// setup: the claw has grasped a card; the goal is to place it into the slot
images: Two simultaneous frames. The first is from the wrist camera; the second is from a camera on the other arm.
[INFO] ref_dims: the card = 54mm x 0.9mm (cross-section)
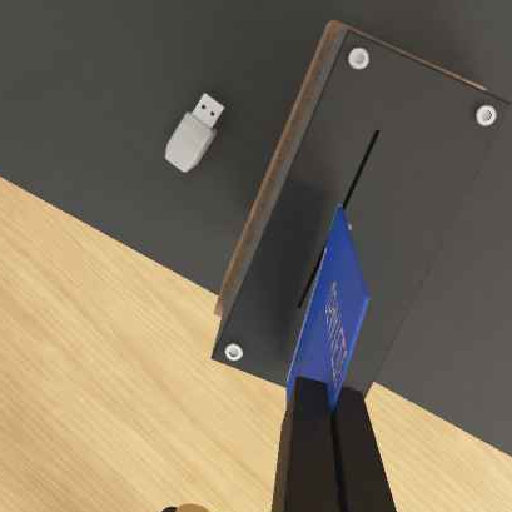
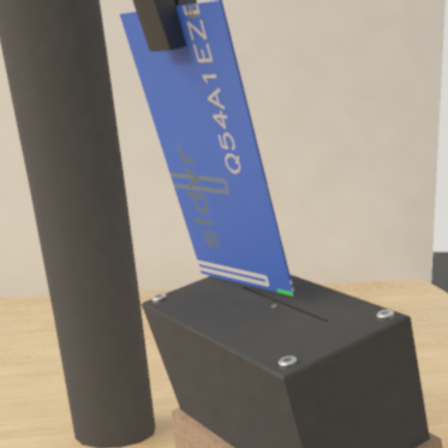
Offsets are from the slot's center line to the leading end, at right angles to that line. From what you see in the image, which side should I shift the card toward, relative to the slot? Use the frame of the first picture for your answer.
The right
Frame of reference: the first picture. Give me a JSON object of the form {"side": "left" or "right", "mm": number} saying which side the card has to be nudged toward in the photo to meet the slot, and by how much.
{"side": "right", "mm": 6.5}
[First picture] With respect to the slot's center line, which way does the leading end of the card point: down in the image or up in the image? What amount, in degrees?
0°
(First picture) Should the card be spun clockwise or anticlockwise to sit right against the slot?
clockwise
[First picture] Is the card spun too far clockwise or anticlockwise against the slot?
anticlockwise
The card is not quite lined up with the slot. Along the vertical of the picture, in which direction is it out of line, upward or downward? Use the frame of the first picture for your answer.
Downward
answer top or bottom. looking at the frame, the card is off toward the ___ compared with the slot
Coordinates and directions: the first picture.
bottom
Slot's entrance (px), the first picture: [336, 222]
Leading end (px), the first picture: [312, 294]
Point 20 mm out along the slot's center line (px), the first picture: [340, 239]
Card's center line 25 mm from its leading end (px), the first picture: [315, 323]
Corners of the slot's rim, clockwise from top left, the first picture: [374, 133], [378, 135], [301, 305], [298, 303]
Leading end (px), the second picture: [245, 284]
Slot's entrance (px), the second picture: [282, 303]
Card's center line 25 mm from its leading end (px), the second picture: [225, 214]
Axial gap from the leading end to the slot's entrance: 3.2 mm
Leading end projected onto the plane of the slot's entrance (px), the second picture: [247, 292]
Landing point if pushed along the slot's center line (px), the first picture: [312, 291]
